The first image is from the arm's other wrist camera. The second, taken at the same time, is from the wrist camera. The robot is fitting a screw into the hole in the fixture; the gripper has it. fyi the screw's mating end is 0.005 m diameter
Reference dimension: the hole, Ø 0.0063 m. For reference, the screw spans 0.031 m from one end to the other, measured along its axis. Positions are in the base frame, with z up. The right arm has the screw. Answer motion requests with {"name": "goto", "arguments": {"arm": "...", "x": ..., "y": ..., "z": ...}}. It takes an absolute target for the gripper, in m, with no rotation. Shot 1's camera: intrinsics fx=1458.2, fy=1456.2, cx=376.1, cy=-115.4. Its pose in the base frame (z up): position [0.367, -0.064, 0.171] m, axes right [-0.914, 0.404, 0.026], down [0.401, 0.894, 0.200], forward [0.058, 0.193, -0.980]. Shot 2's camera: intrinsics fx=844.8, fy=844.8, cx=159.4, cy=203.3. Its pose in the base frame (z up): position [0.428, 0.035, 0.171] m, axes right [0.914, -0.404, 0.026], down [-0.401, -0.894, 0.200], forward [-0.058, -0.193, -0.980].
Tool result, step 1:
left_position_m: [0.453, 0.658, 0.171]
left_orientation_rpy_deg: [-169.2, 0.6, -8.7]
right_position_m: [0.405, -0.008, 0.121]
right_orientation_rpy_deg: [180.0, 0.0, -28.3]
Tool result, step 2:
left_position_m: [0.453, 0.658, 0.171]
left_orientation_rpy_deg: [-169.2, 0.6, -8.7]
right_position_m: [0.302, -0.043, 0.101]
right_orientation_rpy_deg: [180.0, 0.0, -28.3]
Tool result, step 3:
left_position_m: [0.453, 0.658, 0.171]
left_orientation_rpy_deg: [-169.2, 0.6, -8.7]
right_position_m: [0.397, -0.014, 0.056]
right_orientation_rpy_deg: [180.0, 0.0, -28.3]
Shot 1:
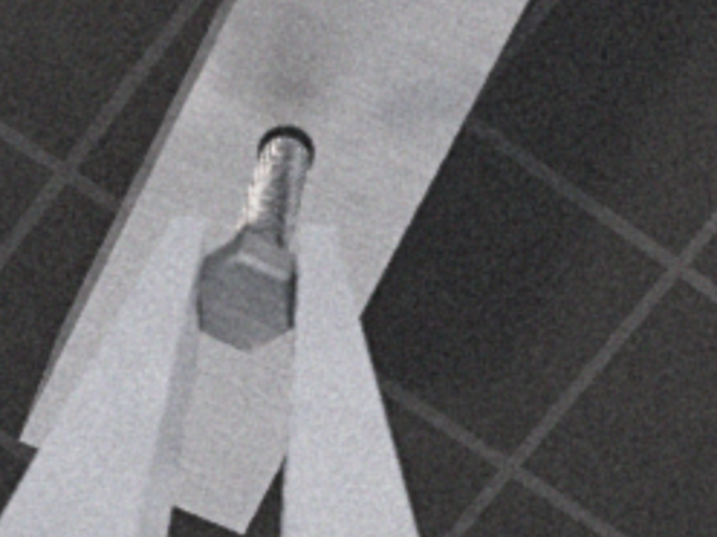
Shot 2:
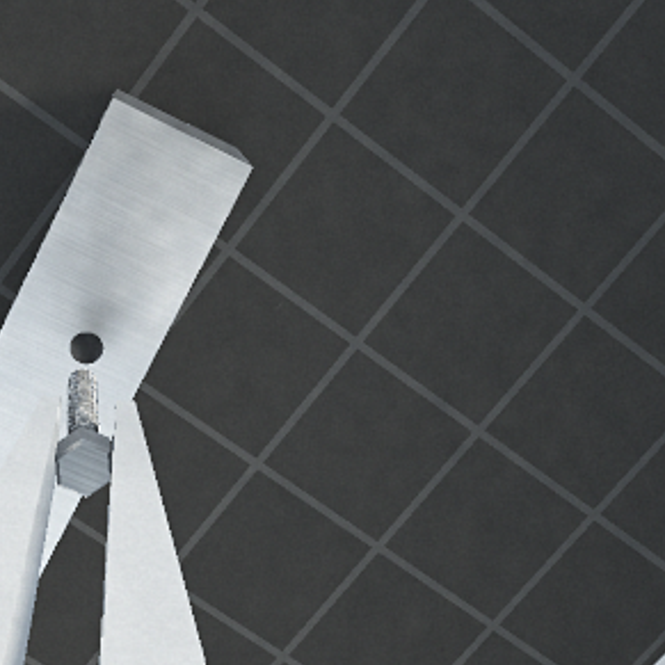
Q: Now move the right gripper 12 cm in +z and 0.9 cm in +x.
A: {"name": "goto", "arguments": {"arm": "right", "x": 0.406, "y": -0.014, "z": 0.176}}

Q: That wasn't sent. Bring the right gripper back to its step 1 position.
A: {"name": "goto", "arguments": {"arm": "right", "x": 0.405, "y": -0.008, "z": 0.121}}

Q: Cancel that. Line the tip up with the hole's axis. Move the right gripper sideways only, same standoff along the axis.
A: {"name": "goto", "arguments": {"arm": "right", "x": 0.398, "y": -0.012, "z": 0.056}}

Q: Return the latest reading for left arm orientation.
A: [-169.2, 0.6, -8.7]
